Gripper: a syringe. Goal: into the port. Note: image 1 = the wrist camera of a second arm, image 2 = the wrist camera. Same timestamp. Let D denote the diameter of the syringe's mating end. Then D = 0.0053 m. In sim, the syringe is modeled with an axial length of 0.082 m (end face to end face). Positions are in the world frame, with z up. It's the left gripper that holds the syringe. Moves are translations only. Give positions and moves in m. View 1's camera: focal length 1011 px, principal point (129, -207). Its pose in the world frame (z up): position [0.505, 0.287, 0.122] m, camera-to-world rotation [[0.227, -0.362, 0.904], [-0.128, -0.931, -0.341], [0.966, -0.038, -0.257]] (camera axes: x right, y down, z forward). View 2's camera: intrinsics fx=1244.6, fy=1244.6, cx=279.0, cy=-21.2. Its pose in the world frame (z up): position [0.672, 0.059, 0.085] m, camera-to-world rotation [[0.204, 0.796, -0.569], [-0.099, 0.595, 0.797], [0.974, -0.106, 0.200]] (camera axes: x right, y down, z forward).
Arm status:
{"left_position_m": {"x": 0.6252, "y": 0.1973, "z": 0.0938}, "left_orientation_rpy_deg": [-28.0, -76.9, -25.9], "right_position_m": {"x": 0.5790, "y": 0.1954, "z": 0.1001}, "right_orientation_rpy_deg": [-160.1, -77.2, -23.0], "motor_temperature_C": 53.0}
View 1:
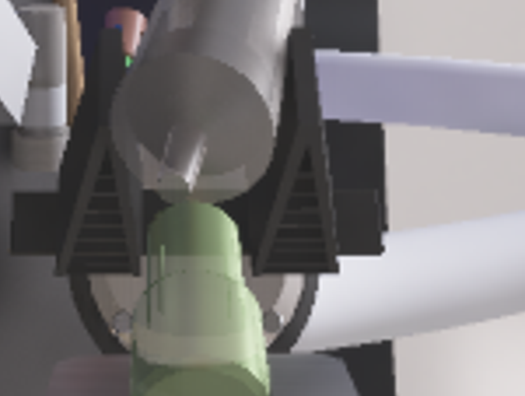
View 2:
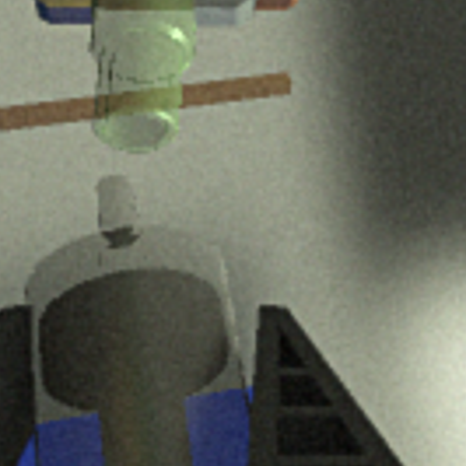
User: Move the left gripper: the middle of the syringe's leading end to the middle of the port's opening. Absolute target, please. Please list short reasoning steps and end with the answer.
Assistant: Now at {"x": 0.6252, "y": 0.1973, "z": 0.0938}
Move by {"x": -0.0064, "y": -0.0010, "z": 0.0034}
x: 0.6252 - 0.0064 = 0.6188
y: 0.1973 - 0.0010 = 0.1963
z: 0.0938 + 0.0034 = 0.0972
=> {"x": 0.6188, "y": 0.1963, "z": 0.0972}

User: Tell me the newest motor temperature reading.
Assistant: 53.0 C

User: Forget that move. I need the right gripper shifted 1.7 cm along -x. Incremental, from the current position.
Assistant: {"x": -0.0170, "y": 0.0000, "z": 0.0000}
